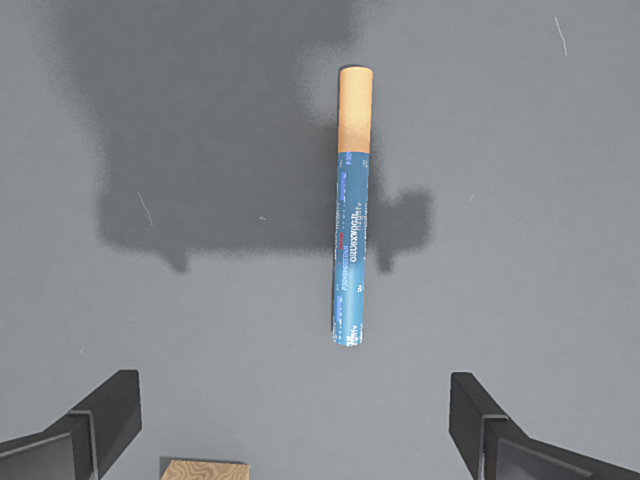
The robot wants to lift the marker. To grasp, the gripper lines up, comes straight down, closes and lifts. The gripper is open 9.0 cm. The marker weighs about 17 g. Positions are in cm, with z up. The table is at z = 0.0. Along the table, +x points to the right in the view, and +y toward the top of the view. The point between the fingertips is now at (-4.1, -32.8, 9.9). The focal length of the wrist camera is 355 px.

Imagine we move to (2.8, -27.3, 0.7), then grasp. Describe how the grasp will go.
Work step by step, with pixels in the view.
Open fingertips: (354, 208) and (527, 208)
Their height above the table: 0.7 cm
Way in: a finger hits the marker at (352, 226).
Answer: A finger hits the marker on the way in.

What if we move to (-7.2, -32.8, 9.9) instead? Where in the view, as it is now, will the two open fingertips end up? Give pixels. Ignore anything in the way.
(37, 400) and (340, 403)

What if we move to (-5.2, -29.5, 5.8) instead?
(162, 265) and (388, 265)

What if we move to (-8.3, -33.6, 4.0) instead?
(120, 344) and (313, 346)

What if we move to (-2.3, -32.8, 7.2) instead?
(226, 359) and (473, 361)
